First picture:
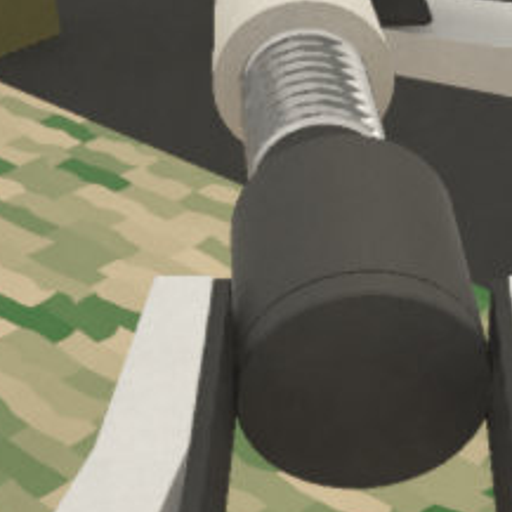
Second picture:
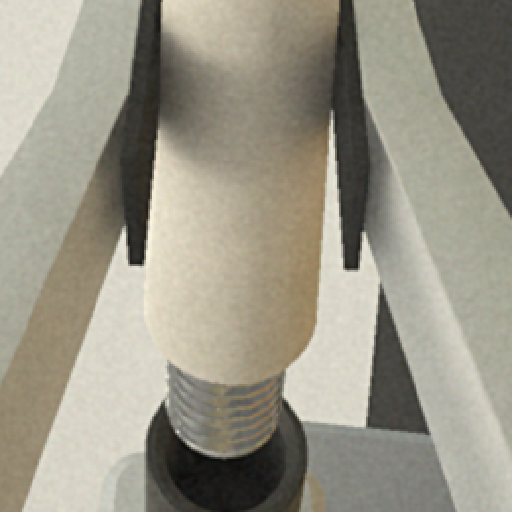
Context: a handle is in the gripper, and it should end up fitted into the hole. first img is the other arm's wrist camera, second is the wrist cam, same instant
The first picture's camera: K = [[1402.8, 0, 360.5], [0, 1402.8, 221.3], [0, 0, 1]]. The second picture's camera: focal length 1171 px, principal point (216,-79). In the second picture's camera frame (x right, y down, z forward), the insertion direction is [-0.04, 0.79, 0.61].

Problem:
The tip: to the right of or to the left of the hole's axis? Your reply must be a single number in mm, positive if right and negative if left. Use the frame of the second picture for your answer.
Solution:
-0.8
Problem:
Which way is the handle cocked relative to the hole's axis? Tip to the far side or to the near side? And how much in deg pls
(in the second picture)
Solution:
2° to the near side
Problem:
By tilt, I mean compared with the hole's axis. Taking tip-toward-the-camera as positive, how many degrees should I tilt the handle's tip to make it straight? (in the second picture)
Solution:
-2 degrees
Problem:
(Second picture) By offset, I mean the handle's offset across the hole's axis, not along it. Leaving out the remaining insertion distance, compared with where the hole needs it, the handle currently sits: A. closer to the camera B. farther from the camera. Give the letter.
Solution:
B
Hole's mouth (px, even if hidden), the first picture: (342,228)
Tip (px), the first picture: (321,182)
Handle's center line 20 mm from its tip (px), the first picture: (305,91)
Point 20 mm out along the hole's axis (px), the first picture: (328,130)
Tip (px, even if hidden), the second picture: (224,405)
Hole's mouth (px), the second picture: (226,447)
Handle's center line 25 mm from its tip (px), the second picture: (231,291)
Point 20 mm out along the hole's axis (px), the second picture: (232,366)
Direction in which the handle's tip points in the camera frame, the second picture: [-0.03, 0.81, 0.59]
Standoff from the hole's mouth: 7.9 mm
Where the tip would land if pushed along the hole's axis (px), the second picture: (221,435)
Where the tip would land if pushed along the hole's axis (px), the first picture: (326,223)
